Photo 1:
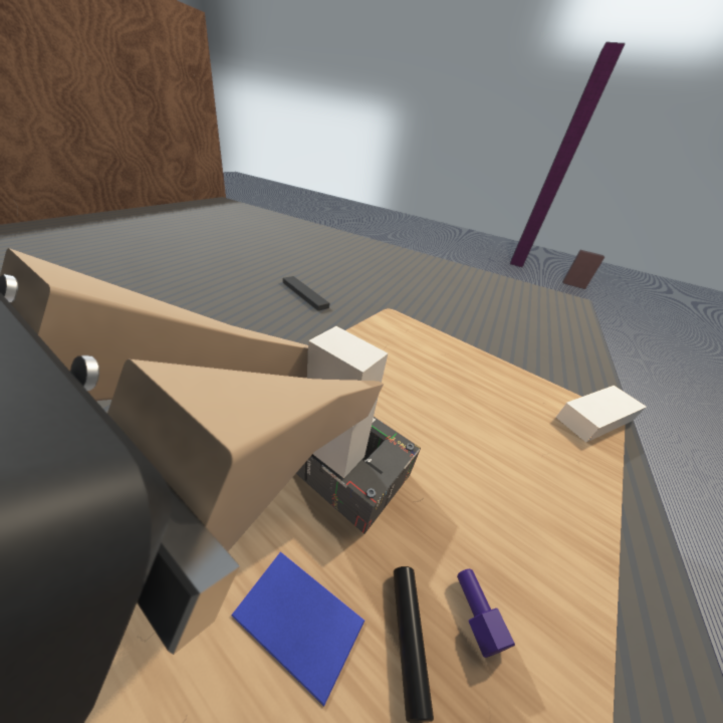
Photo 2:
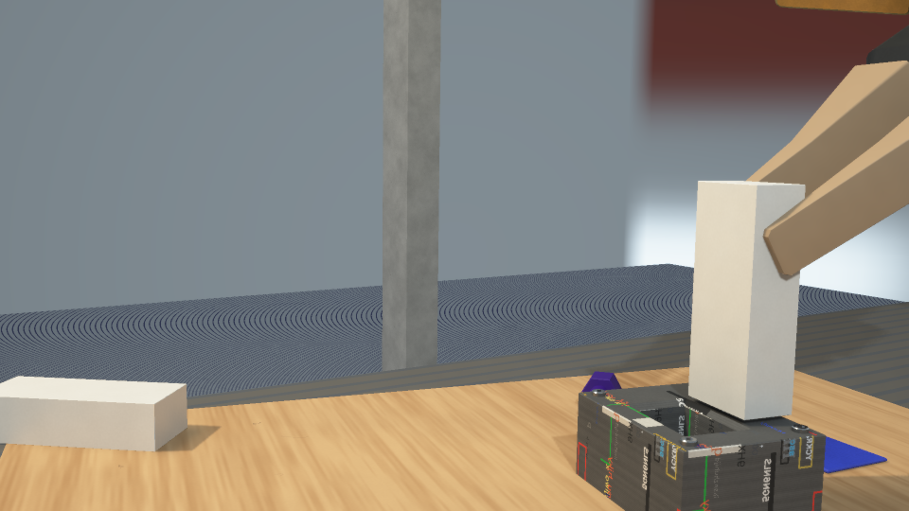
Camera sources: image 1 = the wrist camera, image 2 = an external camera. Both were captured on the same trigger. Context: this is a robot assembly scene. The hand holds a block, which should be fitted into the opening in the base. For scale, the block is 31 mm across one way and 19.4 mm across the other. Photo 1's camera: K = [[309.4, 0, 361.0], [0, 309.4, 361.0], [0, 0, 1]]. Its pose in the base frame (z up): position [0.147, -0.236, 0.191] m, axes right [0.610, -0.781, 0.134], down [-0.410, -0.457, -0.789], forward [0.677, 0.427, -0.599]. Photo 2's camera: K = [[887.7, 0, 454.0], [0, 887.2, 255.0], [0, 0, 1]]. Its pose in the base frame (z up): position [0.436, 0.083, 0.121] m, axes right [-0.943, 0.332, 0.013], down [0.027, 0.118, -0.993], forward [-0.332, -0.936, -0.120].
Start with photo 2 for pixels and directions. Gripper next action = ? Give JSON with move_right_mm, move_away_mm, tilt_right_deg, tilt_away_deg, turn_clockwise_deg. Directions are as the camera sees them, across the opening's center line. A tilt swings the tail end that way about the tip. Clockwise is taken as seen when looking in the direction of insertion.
{"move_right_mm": -17.1, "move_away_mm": -12.9, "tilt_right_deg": 0, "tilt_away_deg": 0, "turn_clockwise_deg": 1}
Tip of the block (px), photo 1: (334, 452)
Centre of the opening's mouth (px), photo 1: (355, 433)
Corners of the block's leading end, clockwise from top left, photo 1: (304, 447), (326, 429), (364, 456), (343, 478)
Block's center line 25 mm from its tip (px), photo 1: (338, 424)
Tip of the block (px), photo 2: (738, 405)
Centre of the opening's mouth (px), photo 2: (685, 416)
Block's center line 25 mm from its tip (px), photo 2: (741, 334)
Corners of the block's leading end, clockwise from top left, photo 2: (688, 395), (732, 391), (791, 415), (744, 420)
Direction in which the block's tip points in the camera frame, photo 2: [-0.01, 0.99, 0.12]
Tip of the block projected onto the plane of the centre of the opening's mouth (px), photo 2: (737, 410)
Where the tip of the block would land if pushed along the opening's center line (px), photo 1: (334, 454)
